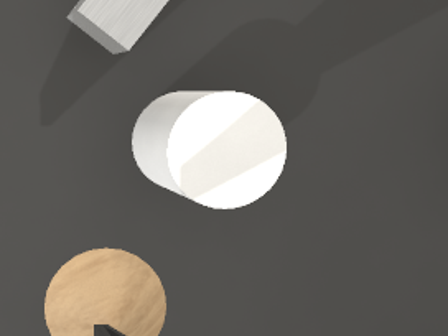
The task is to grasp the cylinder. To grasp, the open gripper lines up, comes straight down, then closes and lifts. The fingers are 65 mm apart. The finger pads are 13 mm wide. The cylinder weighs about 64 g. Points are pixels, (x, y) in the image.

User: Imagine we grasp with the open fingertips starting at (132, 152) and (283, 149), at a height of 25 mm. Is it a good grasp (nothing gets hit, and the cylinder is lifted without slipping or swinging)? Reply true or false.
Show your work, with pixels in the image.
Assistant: Way in: clear.
The fingers overlap it by 15 mm from their tips.
Width at the pads: 47 mm
Once gripped, the pads press on it head-on.
Weight: about 64 g
Center of mass: (202, 145), 2 mm horizontally from the middle of where it's gripped
The pads can hold that.
Answer: true
